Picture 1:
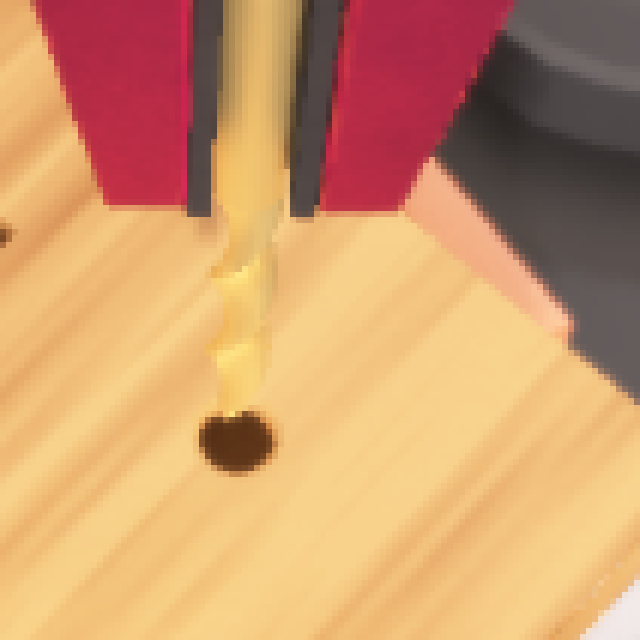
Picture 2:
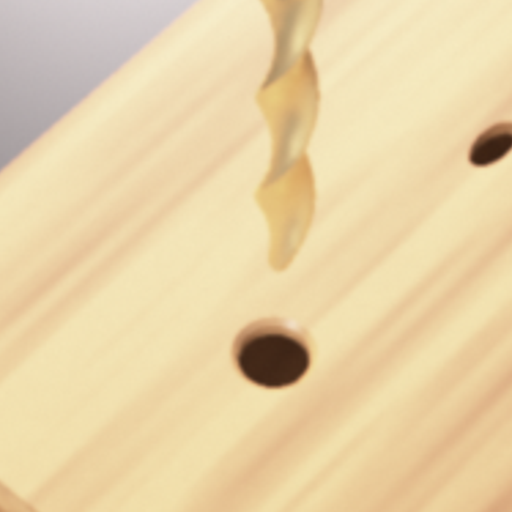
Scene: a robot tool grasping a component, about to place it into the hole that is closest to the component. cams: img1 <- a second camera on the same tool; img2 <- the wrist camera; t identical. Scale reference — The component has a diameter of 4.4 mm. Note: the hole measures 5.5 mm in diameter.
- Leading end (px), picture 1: [234, 388]
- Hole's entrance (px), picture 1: [236, 434]
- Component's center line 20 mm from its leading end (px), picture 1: [243, 254]
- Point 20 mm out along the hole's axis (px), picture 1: [247, 303]
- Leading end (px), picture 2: [283, 247]
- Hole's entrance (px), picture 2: [274, 353]
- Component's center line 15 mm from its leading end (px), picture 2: [286, 117]
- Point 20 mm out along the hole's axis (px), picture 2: [276, 201]
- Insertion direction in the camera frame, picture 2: [-0.01, 0.53, 0.84]
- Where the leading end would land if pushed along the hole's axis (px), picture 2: [281, 332]
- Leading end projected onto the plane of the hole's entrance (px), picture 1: [228, 458]
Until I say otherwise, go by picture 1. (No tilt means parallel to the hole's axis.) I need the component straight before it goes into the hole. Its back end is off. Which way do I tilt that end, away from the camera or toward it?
Away from the camera.
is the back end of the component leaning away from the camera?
no
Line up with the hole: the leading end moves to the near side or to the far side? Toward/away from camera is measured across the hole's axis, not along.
Far side
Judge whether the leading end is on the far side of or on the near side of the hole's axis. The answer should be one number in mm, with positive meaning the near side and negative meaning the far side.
+2
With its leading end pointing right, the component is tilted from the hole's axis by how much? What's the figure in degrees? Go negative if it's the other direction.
0
